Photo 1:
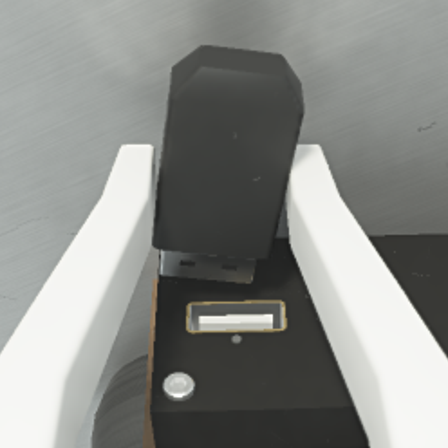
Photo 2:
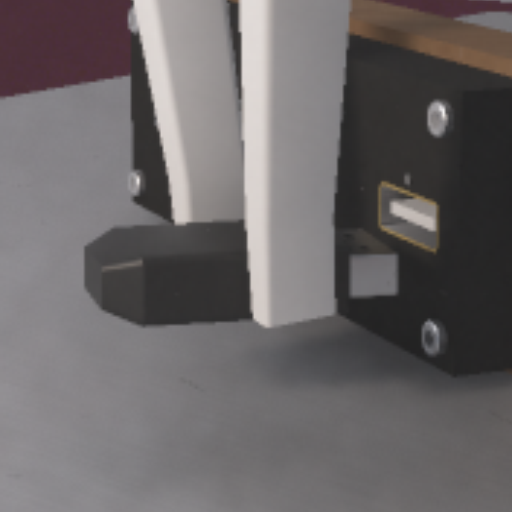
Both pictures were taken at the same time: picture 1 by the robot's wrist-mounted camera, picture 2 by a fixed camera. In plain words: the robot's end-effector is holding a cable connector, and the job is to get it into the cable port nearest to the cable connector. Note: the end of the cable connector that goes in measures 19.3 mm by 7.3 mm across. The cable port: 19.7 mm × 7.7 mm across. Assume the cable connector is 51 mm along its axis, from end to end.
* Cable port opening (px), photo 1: (236, 316)
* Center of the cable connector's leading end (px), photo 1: (206, 268)
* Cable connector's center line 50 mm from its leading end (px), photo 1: (241, 62)
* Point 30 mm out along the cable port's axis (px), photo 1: (233, 207)
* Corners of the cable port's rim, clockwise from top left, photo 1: (189, 304), (281, 302), (283, 328), (188, 331)
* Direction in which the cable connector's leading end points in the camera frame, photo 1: [-0.16, 0.77, 0.62]
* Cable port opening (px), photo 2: (408, 216)
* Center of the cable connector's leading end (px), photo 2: (379, 261)
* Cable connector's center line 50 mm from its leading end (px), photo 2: (96, 277)
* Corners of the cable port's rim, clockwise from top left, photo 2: (381, 184), (437, 206), (435, 250), (380, 225)
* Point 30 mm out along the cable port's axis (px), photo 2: (252, 231)
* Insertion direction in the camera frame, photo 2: [0.95, -0.08, 0.30]
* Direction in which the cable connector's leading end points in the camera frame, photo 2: [0.99, -0.05, 0.14]
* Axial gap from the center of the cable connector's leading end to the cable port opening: 8.7 mm
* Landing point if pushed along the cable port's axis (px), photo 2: (424, 256)
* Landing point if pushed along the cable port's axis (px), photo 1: (207, 297)
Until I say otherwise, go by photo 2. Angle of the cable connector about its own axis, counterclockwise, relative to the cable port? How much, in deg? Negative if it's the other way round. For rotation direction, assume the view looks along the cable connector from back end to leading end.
0
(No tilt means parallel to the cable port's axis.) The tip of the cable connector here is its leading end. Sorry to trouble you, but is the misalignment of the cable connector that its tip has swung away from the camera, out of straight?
No
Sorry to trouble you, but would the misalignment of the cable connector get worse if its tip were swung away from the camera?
No
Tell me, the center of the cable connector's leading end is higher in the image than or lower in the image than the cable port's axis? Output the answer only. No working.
Lower
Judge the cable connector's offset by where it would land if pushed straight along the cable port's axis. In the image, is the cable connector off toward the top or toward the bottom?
Bottom
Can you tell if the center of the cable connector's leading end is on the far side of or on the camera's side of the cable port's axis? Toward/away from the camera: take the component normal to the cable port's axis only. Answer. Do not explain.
Camera's side
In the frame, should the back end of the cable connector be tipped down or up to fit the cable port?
down
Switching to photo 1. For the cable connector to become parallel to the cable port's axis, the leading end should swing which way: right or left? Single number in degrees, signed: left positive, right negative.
-9
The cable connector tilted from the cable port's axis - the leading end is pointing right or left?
Left
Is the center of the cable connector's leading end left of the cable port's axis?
Yes
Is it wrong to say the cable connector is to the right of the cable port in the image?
Yes
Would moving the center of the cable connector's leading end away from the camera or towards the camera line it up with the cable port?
Towards
